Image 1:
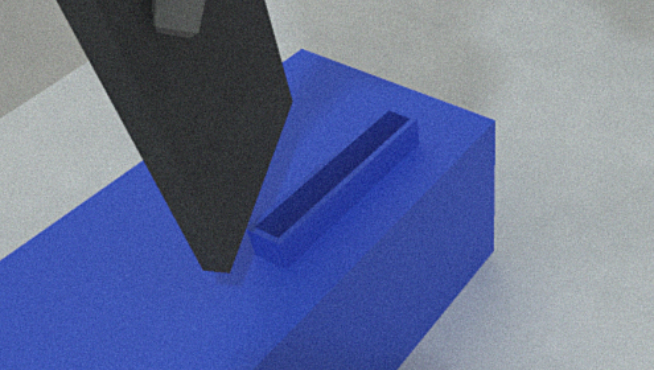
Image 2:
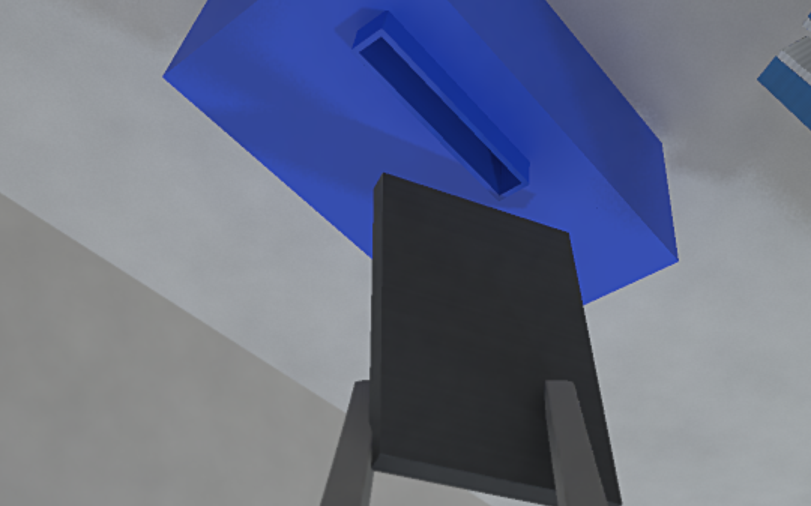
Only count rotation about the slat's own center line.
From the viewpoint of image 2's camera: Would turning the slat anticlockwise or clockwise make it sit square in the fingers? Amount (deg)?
anticlockwise, 26.6°
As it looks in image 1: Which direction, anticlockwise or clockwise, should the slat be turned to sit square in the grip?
anticlockwise
